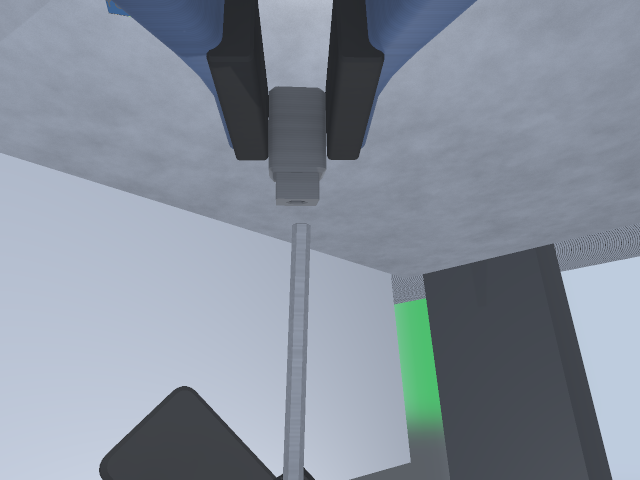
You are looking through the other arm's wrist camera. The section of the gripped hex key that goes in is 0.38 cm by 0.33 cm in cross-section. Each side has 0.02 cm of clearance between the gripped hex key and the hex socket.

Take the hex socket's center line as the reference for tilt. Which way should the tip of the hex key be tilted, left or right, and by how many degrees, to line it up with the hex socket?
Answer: Left, 2.1 degrees

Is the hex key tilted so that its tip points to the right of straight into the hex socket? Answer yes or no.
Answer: yes

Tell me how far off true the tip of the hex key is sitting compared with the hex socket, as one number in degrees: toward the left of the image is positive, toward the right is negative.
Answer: -2.1°

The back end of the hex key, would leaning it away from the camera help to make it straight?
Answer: Yes

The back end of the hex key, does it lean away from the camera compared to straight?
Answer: No

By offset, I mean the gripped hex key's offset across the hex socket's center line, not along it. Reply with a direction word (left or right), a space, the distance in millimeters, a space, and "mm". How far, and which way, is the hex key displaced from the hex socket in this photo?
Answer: right 0.9 mm

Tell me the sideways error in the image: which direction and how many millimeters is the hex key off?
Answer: Right, 0.9 mm

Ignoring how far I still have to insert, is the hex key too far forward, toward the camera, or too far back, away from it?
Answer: It's too far forward.

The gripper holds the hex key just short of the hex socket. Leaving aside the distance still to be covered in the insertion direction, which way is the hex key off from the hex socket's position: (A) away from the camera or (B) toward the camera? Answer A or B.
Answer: B

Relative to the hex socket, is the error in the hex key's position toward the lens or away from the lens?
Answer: Toward the lens
